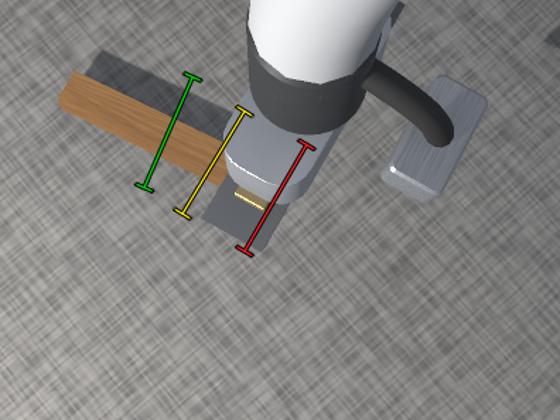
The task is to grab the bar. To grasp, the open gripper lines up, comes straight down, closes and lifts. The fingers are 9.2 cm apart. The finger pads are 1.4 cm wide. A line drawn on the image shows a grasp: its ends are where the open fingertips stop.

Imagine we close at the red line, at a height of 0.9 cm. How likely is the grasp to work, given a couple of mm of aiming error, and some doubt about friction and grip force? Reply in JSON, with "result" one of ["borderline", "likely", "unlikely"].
{"result": "unlikely"}
